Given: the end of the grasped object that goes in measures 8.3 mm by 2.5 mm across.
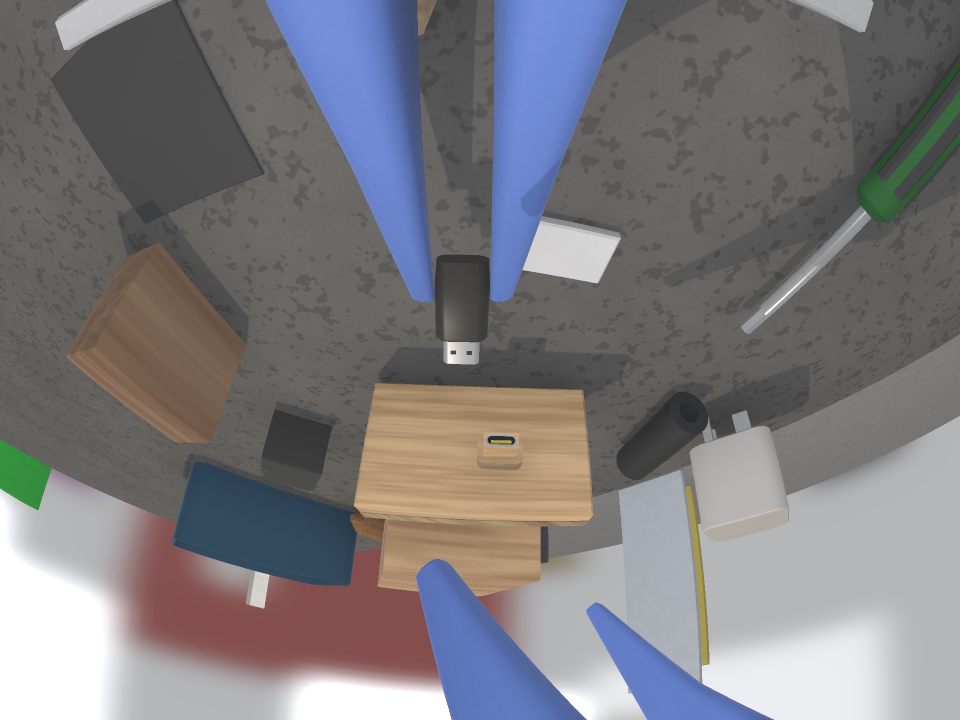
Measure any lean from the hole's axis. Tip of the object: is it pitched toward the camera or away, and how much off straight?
Toward, 21.7°
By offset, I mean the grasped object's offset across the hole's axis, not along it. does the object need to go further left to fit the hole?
no
